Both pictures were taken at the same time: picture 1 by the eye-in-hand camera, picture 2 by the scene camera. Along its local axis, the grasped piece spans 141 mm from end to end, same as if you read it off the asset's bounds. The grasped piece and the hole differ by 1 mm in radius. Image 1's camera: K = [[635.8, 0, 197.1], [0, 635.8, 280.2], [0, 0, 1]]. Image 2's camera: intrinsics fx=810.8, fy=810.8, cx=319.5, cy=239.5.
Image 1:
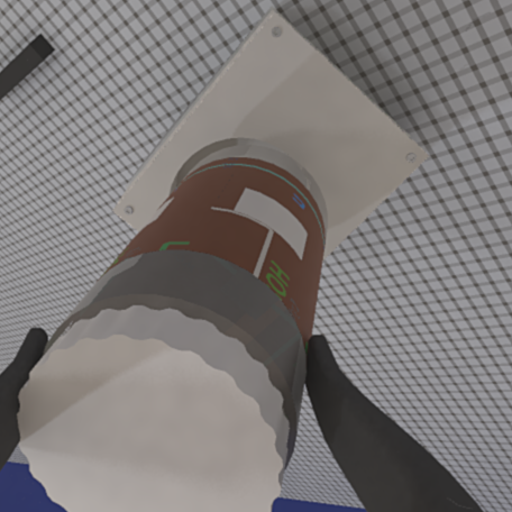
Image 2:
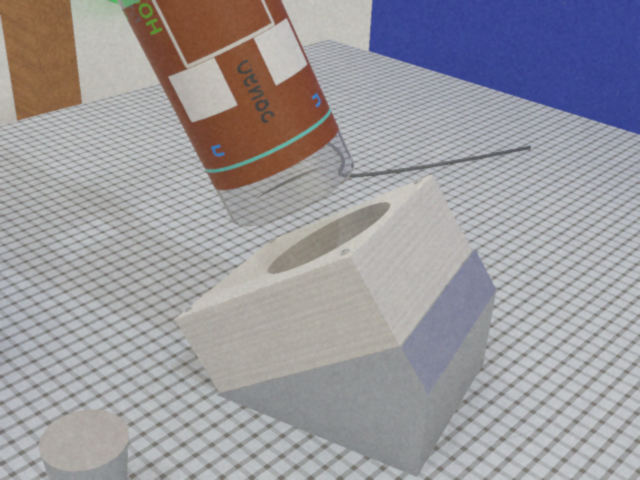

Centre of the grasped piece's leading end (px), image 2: (294, 193)
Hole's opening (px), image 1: (239, 210)
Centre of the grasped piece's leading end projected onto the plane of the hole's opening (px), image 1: (250, 202)
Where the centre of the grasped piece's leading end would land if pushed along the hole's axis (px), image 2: (319, 239)
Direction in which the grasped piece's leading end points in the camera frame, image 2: [0.41, 0.85, 0.33]
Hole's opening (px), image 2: (328, 237)
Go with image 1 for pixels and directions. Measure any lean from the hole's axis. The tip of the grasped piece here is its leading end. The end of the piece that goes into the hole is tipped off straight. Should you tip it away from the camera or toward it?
away
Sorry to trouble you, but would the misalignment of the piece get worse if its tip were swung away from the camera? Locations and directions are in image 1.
No
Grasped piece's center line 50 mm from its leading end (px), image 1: (226, 271)
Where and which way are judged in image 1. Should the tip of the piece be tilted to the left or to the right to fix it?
The tip should be tilted to the left.
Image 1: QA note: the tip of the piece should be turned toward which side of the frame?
Left
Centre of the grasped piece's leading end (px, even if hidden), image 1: (250, 219)
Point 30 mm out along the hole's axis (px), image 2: (296, 179)
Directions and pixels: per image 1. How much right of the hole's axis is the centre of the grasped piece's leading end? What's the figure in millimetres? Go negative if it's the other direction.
+4.7
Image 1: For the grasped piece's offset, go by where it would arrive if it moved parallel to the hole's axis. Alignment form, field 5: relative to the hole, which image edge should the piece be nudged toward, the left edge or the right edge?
Left edge
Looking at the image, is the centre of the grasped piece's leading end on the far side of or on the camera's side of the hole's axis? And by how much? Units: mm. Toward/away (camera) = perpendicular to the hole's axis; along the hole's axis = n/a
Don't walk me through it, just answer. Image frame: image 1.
Camera's side, 3.9 mm
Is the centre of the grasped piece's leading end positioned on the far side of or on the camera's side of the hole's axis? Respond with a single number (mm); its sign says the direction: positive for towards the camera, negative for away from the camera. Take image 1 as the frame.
+3.9
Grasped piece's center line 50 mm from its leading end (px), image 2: (245, 94)
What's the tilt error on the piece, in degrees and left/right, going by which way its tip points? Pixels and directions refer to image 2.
3.3° left
